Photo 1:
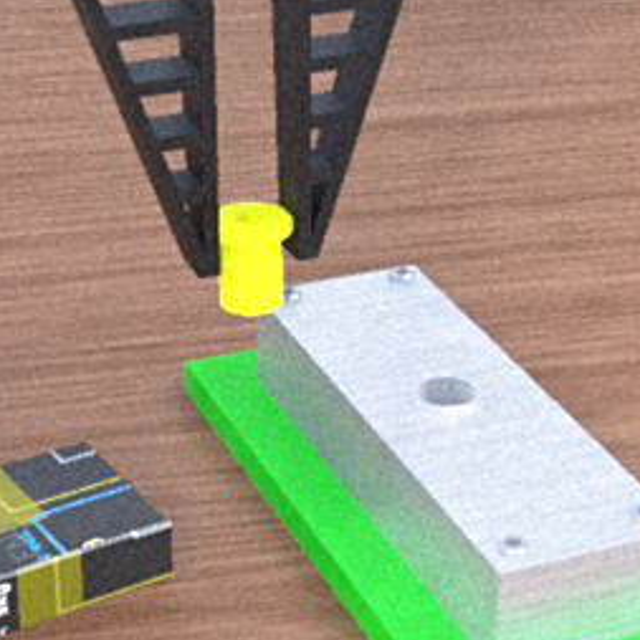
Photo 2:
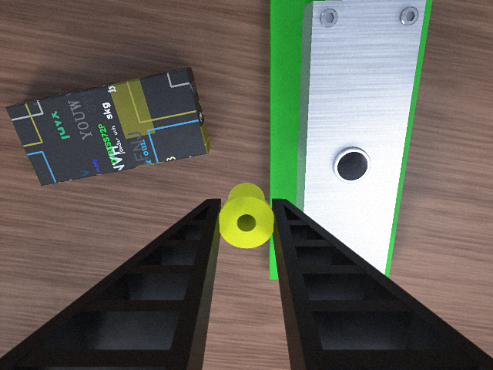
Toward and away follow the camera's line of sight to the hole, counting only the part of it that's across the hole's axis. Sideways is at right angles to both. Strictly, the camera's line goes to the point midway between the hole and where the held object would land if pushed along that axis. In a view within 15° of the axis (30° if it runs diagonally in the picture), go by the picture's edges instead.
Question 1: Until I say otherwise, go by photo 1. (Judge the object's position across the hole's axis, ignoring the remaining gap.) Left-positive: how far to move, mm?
-38.8 mm

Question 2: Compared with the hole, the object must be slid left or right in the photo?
Right

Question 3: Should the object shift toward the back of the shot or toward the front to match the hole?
Toward the back

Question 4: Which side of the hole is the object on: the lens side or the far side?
the lens side
